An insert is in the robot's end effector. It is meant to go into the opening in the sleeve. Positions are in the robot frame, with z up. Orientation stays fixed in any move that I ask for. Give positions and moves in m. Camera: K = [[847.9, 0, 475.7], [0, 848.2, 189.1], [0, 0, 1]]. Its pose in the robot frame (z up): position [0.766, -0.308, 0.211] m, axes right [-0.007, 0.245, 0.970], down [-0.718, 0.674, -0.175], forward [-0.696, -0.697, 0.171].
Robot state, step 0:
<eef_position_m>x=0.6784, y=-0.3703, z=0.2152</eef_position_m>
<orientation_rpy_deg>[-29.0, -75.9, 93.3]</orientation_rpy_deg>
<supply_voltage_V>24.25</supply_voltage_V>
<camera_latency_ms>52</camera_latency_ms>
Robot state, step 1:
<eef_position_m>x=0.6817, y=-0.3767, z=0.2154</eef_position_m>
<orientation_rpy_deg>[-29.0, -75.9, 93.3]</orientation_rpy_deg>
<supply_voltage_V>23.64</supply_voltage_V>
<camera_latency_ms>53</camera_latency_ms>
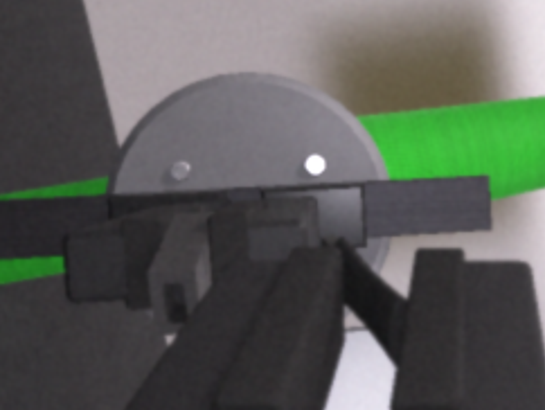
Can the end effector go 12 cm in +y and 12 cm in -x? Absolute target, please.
x=0.5617, y=-0.2567, z=0.2154
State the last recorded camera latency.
53 ms
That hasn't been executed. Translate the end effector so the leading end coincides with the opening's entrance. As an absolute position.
x=0.6776, y=-0.3766, z=0.1939
